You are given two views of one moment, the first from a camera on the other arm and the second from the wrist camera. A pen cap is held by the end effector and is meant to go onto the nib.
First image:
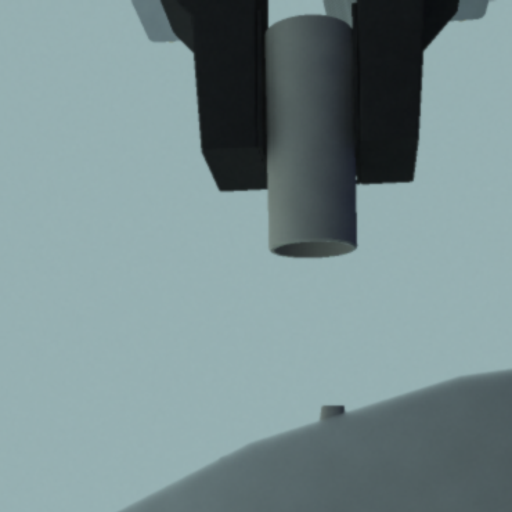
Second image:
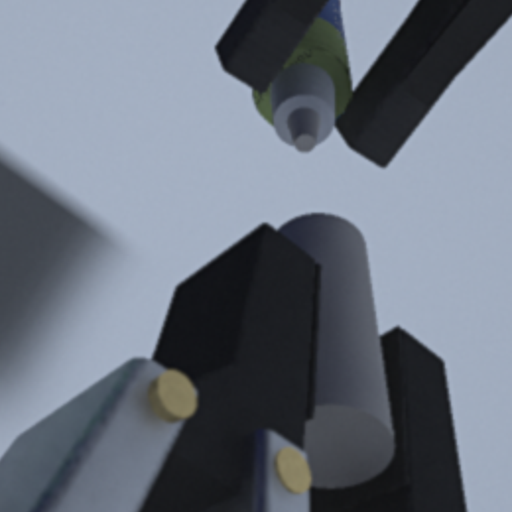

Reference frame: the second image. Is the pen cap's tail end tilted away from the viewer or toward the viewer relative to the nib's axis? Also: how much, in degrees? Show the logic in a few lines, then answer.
If it were straight, the pen cap would be seen about 39° from end-on
It's seen about 39° from end-on
Its tail end leans 39 - 39 = 0°
Answer: 0°

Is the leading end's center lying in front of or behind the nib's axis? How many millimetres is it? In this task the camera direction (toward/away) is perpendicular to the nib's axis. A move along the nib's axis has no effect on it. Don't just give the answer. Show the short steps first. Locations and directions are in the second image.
The second image: leading end at (317,251), nib at (305,143)
The first image: leading end at (312,249), nib at (332,405)
Let g be the gap along the axis, d the offset away from the second image's camera, and s the offset to the right in the second image
s ≈ 0.9 mm
In the second image it looks 16.8 mm out along the axis: 0.52 g + 0.85 d = 16.8
In the first image it looks 27.0 mm out along the axis: 1.0 g - 0.02 d + 0.02 s = 27.0
Solving: g = 27.0 mm, d = 3.2 mm
Answer: behind, 3.2 mm

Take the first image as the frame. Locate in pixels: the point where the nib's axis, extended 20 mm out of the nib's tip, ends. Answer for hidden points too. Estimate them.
(330,288)

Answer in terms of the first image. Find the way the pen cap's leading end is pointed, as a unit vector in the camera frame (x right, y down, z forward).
[0.02, 1.00, -0.03]

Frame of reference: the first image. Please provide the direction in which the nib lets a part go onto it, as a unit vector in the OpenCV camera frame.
[0.02, 1.00, -0.03]

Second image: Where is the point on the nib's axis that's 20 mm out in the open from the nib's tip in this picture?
(308,209)

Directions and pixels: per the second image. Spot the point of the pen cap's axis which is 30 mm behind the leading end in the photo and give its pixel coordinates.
(326,398)

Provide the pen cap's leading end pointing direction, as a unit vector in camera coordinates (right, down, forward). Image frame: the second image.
[0.06, -0.58, 0.82]

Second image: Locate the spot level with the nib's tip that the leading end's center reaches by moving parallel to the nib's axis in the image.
(311,157)

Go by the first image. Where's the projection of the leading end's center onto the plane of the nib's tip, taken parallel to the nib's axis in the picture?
(316,406)

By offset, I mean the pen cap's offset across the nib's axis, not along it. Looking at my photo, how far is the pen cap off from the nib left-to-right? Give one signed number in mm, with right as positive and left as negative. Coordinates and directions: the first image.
-2.8 mm

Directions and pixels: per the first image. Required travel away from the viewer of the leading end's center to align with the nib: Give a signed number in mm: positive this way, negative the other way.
-1.5

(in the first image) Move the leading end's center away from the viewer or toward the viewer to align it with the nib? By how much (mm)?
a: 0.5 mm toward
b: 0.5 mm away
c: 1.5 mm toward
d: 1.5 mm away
c
